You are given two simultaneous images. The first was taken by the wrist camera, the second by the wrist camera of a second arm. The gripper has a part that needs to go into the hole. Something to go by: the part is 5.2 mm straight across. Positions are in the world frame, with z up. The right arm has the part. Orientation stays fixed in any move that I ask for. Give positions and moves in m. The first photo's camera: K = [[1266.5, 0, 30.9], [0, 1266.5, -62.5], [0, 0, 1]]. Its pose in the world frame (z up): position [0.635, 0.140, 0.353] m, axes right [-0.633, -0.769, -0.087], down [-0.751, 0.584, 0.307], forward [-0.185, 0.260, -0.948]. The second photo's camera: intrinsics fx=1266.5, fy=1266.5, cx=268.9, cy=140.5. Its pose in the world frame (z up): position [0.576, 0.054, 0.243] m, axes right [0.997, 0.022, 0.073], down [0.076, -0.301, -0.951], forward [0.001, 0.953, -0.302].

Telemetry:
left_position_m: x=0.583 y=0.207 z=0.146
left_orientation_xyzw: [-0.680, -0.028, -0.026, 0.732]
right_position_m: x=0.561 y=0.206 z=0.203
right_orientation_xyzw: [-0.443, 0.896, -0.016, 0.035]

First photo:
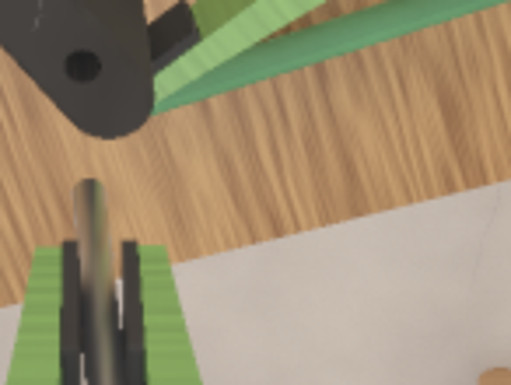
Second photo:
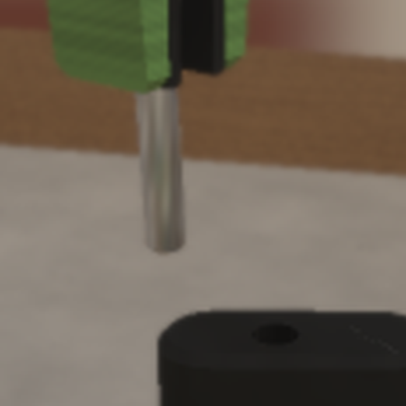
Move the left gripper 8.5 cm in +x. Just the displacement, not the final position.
x=0.085 y=0.000 z=0.000
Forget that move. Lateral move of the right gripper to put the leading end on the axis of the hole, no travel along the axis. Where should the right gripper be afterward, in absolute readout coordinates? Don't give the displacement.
x=0.575 y=0.196 z=0.204
